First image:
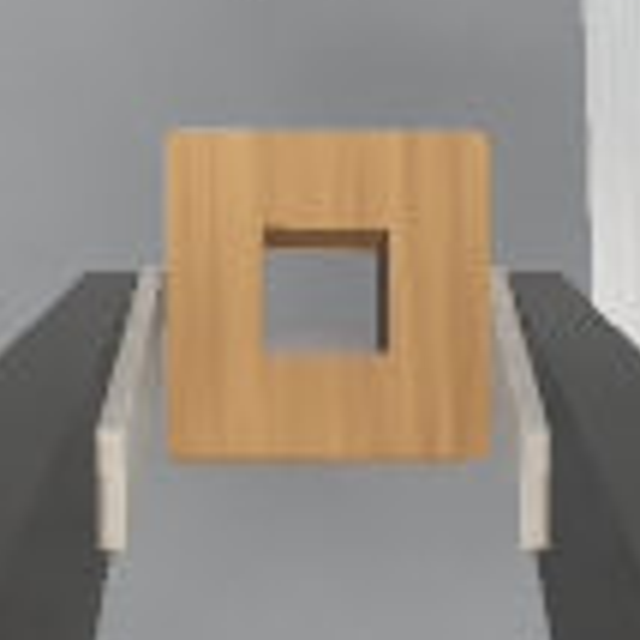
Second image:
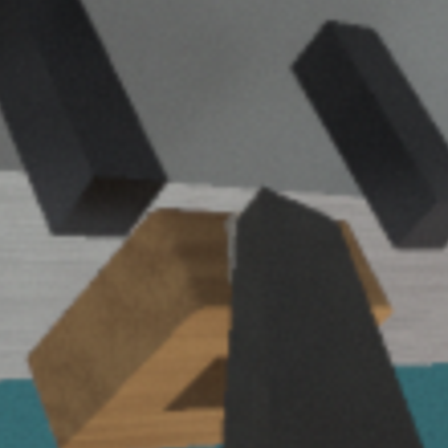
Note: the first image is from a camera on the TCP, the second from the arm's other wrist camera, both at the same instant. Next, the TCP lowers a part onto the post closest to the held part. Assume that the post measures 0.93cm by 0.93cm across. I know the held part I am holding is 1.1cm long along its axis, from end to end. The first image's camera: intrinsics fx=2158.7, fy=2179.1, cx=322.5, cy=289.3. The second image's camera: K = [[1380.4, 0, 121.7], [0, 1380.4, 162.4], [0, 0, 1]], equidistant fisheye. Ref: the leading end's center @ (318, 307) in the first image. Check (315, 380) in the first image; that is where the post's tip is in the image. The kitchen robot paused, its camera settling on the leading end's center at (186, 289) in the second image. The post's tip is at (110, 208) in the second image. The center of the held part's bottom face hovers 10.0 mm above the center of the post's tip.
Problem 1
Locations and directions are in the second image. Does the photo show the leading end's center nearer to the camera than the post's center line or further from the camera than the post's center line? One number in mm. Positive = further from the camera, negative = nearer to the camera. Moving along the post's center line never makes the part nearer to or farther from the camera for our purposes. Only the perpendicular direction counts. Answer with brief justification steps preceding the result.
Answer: Leading end at (186, 289), post at (110, 208)
Gap along the axis ≈ 10.0 mm
Pushed straight on, it lands at (150, 212)
Its miss has a component of 19.9 px further from the camera
Scale that way ≈ 5.22 px/mm
Offset = 19.9 / 5.22 = 3.8 mm
Answer: 3.8

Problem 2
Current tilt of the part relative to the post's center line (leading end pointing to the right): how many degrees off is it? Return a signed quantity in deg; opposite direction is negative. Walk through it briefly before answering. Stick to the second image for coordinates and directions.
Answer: Leading end at (186, 289)
10 mm back along its center line: (223, 374)
If it were straight, that would be at (225, 372)
The difference has a component of 2.2 px to the left
At about 10.43 px/mm, that's 2.2 / 10.43 = 0.2 mm
Its back end leans asin(0.2 / 10) = 1° that way, so its leading end points to the right
Answer: 1

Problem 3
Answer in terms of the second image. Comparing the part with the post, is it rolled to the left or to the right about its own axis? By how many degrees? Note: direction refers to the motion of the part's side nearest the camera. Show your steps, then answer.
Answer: Across its leading end, its midline runs from (122, 358) to (258, 211)
Matched to the post, that would run from (123, 358) to (257, 211)
So it's rolled about 1° to the right
Answer: 1° right

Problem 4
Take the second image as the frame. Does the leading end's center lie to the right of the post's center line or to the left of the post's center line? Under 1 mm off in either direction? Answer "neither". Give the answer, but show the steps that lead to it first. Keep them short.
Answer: Leading end at (186, 289), post at (110, 208)
Gap along the axis ≈ 10.0 mm
Pushed straight on, it lands at (150, 212)
Its miss has a component of 35.4 px to the right
Scale that way ≈ 9.82 px/mm
Offset = 35.4 / 9.82 = 3.6 mm
Answer: right
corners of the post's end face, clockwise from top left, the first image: (261, 327), (367, 326), (369, 433), (262, 435)
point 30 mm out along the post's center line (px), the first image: (323, 347)
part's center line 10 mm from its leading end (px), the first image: (325, 292)
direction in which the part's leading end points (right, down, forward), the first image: [-0.06, 0.13, 0.99]
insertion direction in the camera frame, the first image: [-0.02, 0.12, 0.99]
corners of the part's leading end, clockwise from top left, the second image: (153, 204), (351, 218), (213, 356), (20, 359)
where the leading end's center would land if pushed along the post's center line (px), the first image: (316, 320)

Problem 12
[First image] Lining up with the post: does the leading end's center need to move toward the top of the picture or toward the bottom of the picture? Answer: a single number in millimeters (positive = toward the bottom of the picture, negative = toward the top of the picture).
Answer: 5.2

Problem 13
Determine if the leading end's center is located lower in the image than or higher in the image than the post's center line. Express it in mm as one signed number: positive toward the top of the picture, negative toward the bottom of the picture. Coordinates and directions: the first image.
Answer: 5.2
